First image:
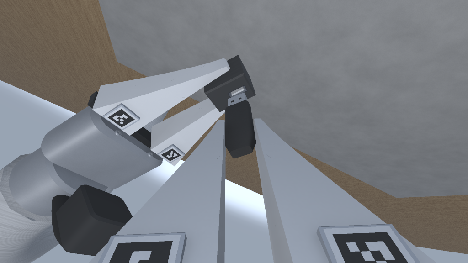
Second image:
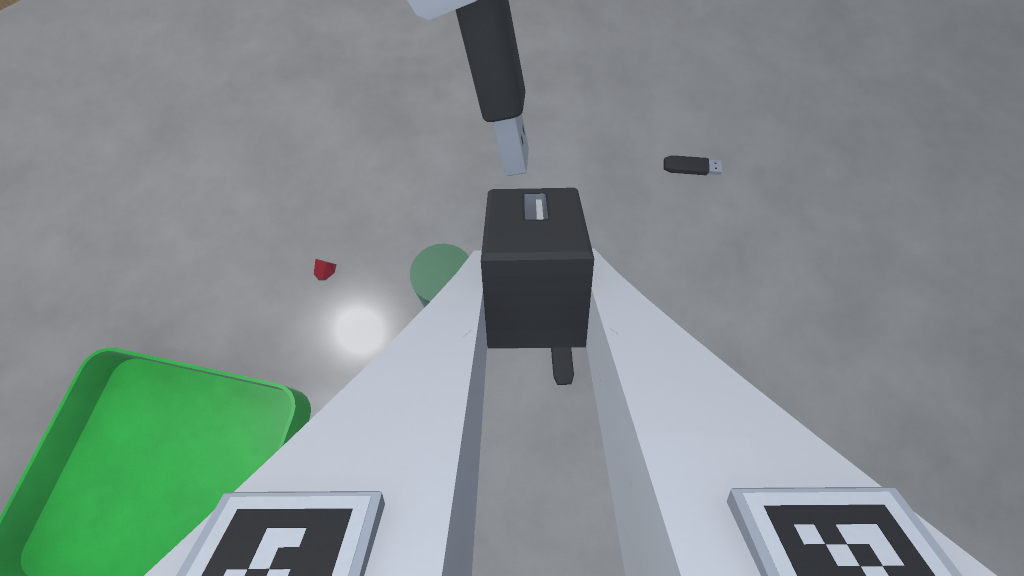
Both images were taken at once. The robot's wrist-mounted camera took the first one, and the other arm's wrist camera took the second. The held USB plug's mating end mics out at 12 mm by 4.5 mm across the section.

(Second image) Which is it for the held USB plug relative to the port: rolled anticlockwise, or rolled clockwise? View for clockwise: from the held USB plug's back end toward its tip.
clockwise
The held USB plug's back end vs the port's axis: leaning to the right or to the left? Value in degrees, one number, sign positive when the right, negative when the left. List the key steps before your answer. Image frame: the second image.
Tip at [517, 162]
20 mm back along its center line: [496, 64]
If it were straight, that would be at [515, 61]
The difference has a component of 19.3 px to the left
At about 5.3 px/mm, that's 19.3 / 5.3 = 3.6 mm
Its back end leans asin(3.6 / 20) = 10° that way, so its tip points to the right
So: -10
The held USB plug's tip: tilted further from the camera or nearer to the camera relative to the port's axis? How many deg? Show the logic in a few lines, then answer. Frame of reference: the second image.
If it were straight, the held USB plug would be seen about 68° from end-on
It's seen about 66° from end-on
Its back end leans 68 - 66 = 2° nearer to the camera, so its tip points further from the camera
So: further, 2°
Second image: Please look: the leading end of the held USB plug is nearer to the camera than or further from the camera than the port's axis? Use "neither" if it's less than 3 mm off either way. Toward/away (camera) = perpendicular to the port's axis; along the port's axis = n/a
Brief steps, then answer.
The second image: tip at [517, 162], port at [535, 206]
The first image: tip at [237, 98], port at [237, 92]
Let g be the gap along the axis, d the offset away from the second image's camera, and s the offset to the right in the second image
s ≈ -3.9 mm
In the second image it looks 9.2 mm out along the axis: 0.89 g + 0.46 d + 0.01 s = 9.2
In the first image it looks -1.2 mm across the axis (right is positive): 0.97 d + 0.23 s = -1.2
Solving: g = 10.5 mm, d = -0.3 mm
So: neither
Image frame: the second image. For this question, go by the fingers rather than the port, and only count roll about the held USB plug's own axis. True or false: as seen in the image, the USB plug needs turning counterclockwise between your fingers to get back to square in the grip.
False
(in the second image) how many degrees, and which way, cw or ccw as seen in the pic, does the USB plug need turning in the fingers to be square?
22° cw
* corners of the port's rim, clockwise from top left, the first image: [228, 93], [244, 85], [246, 90], [231, 98]
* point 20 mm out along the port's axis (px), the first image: [242, 111]
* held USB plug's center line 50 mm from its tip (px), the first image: [241, 151]
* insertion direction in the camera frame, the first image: [-0.14, -0.74, 0.66]
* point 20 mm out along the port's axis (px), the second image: [536, 117]
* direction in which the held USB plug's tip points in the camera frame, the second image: [0.21, 0.76, 0.62]
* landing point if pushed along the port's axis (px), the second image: [518, 206]
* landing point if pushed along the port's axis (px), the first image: [234, 88]
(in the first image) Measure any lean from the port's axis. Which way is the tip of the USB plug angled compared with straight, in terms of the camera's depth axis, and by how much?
Away from the camera, 10°
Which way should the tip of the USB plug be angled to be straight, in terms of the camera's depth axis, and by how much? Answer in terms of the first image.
Toward the camera, 10°
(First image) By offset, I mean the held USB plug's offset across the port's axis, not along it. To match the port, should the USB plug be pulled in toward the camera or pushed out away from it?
Pushed out
